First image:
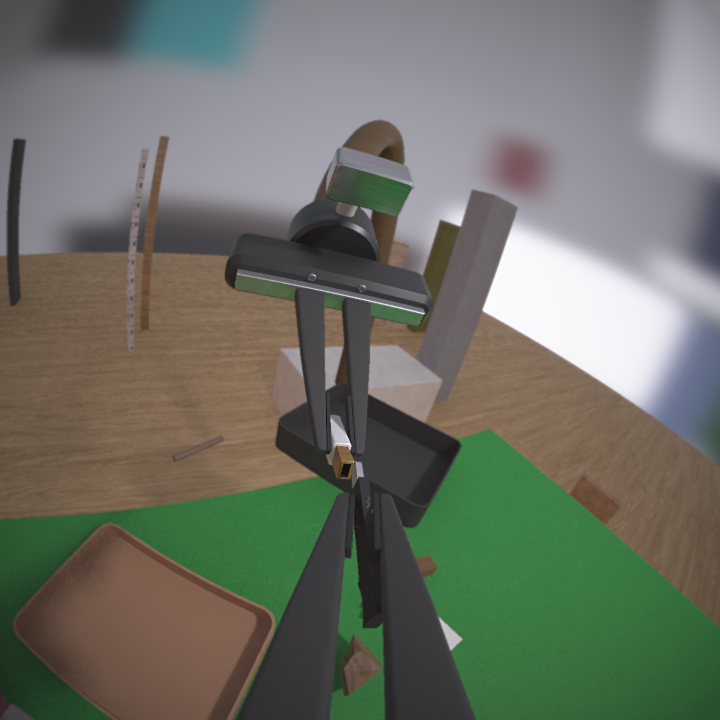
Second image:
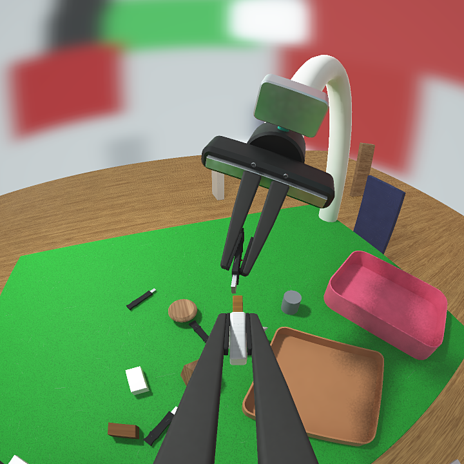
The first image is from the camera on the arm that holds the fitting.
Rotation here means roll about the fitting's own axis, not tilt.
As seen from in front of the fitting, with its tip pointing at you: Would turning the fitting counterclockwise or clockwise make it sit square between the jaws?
Clockwise
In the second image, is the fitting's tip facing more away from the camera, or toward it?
Toward
